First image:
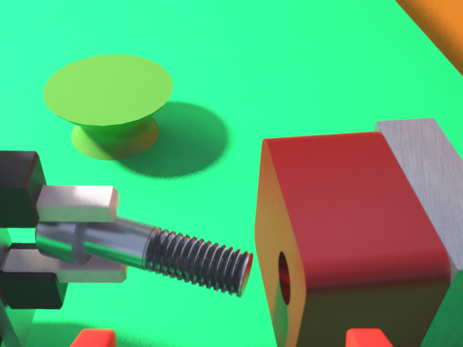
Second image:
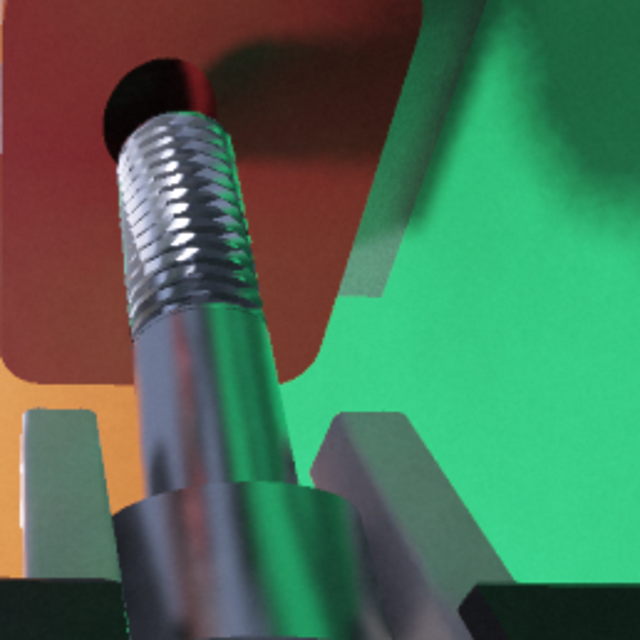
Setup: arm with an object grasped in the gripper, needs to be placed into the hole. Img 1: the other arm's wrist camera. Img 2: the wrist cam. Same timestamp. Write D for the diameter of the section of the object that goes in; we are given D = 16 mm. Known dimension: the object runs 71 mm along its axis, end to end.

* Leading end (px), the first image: [247, 275]
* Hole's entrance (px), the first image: [284, 278]
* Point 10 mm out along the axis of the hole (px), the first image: [253, 281]
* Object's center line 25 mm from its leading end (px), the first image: [175, 255]
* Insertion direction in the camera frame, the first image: [0.99, -0.07, 0.12]
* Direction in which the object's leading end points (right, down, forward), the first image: [0.96, 0.24, -0.17]
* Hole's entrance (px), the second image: [159, 121]
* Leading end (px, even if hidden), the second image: [172, 157]
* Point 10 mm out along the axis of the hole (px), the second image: [172, 136]
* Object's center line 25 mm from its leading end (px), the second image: [191, 292]
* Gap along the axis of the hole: 12 mm
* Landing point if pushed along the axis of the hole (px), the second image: [157, 138]
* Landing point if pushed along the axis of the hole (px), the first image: [282, 272]
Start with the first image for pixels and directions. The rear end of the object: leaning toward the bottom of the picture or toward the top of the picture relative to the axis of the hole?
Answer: Up
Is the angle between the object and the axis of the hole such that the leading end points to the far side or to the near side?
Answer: Near side
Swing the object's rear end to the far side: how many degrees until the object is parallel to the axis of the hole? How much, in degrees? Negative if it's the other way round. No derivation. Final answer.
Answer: -14
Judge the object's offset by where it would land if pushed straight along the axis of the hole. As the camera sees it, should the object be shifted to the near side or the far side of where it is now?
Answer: the near side
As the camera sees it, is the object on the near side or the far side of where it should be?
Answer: the far side
